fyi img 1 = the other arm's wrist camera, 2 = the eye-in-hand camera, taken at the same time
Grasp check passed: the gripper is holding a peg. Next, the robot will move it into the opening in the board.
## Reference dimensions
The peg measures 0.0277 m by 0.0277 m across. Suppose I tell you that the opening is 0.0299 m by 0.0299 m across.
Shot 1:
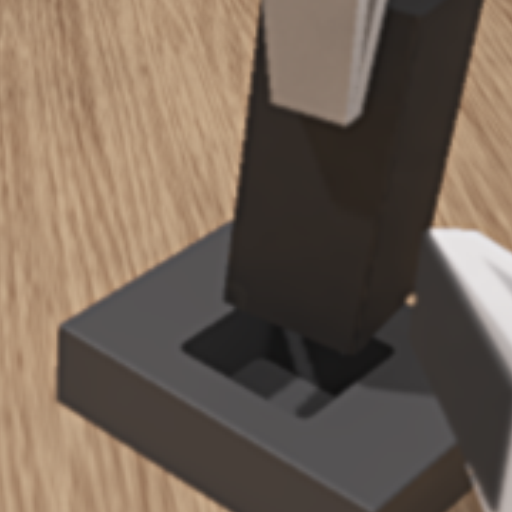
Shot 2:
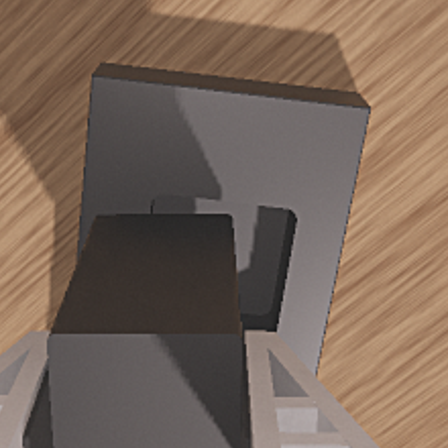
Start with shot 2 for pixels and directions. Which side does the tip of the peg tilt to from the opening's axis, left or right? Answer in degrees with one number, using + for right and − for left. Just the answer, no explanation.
0

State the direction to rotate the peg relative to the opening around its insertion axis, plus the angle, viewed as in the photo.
clockwise, 7°

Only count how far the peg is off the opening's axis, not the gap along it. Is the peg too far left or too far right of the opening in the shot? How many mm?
Left, 11 mm

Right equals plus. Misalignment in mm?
-11 mm
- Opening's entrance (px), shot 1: (287, 349)
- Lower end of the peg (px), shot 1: (320, 293)
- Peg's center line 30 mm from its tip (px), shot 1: (345, 155)
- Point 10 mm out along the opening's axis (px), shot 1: (294, 306)
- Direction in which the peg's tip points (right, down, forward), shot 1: [0.02, 0.78, 0.62]
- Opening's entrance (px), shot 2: (215, 271)
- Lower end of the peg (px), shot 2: (163, 281)
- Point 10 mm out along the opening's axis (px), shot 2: (215, 286)
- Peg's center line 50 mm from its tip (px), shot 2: (150, 379)
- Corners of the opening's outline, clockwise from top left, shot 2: (152, 192), (299, 210), (274, 346), (136, 329)
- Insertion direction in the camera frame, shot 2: [0.08, -0.44, 0.89]
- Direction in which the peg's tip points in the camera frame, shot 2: [0.07, -0.44, 0.89]
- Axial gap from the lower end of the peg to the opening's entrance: 7 mm
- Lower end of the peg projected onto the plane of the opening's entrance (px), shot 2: (165, 270)
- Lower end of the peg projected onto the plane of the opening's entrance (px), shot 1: (315, 323)

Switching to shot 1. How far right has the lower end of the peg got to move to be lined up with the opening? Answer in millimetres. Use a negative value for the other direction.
-4

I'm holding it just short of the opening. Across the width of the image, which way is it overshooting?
To the right.
